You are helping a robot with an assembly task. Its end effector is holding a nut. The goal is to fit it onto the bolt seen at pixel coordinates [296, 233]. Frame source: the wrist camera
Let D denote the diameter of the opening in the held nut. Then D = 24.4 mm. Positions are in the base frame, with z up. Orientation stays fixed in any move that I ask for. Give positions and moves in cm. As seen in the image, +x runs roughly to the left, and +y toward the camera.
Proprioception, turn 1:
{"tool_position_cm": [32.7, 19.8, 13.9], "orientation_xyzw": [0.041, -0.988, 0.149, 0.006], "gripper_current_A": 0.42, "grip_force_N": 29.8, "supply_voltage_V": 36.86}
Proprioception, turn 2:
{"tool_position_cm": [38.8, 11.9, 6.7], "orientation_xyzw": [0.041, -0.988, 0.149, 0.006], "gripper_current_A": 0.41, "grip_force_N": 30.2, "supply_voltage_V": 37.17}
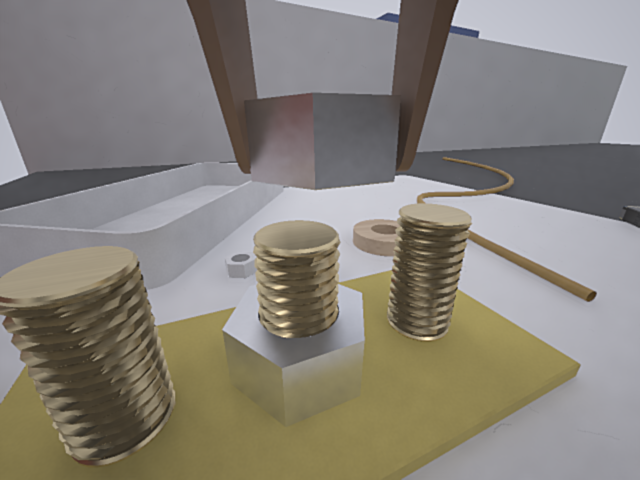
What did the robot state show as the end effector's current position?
[38.8, 11.9, 6.7]
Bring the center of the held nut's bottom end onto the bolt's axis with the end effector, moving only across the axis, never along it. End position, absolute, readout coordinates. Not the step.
[39.4, 13.5, 6.7]
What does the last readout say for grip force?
30.2 N
